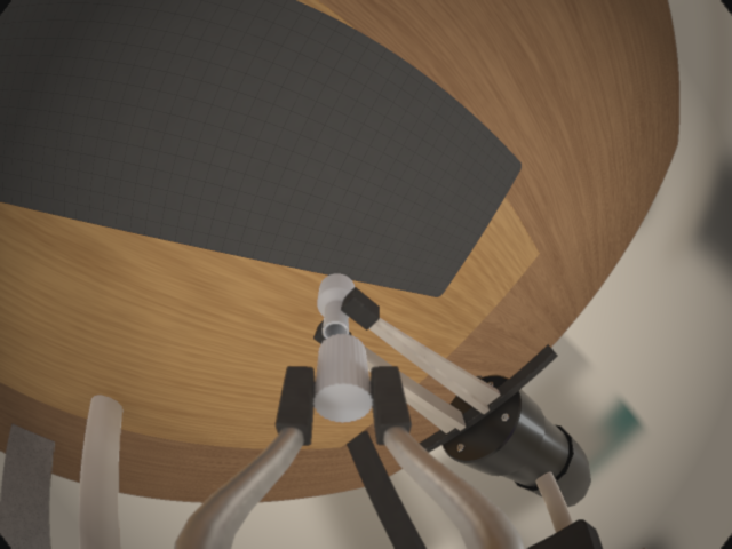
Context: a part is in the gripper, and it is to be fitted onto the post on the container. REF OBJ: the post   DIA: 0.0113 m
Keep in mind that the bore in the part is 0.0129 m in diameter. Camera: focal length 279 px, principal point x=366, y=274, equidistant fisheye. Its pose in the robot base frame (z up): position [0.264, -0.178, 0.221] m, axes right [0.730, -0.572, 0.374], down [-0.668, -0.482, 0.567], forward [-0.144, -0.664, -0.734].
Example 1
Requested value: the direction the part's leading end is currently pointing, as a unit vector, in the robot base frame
[0.04, -0.40, -0.91]
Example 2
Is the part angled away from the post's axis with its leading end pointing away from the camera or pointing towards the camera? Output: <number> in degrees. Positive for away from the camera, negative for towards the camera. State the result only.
4
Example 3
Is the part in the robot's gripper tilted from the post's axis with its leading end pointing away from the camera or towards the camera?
Away
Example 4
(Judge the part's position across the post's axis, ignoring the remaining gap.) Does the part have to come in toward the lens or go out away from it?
in
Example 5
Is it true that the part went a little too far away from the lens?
Yes
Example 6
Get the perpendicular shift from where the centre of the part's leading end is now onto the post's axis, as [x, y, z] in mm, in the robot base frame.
[-0.8, 3.0, -1.2]
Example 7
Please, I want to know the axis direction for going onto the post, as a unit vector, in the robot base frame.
[0.10, -0.36, -0.93]
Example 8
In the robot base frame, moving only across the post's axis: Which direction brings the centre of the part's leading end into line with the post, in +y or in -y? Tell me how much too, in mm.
+y, 3.0 mm
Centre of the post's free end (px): x=335, y=332
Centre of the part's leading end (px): x=342, y=353
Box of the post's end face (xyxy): [322, 321, 348, 342]
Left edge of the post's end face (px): x=322, y=331
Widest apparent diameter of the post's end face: 26 px
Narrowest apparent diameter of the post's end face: 21 px
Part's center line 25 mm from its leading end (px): x=342, y=398
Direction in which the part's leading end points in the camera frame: [-0.08, -0.35, 0.93]
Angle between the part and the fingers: 4°
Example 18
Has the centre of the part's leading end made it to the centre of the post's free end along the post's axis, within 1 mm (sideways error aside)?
No
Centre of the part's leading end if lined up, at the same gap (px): x=335, y=350
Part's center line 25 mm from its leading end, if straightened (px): x=342, y=401
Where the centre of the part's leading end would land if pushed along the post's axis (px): x=342, y=335
